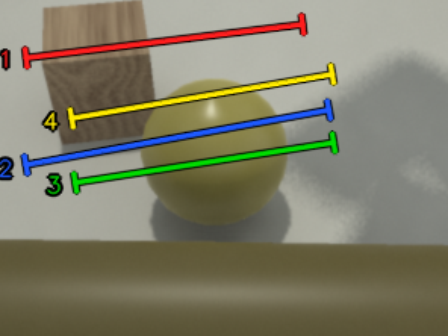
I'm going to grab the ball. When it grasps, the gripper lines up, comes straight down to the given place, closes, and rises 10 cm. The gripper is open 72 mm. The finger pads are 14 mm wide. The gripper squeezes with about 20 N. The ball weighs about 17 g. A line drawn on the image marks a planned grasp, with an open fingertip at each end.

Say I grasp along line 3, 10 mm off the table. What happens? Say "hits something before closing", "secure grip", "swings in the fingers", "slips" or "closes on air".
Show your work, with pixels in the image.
Open fingertips: (75, 182) and (333, 142)
Way in: clear.
The fingers overlap it by 28 mm from their tips.
Width at the pads: 37 mm
Once gripped, the pads press on it head-on.
Weight: about 17 g
Center of mass: (214, 152), 6 mm horizontally from the middle of where it's gripped
The pads can hold that.
Answer: secure grip
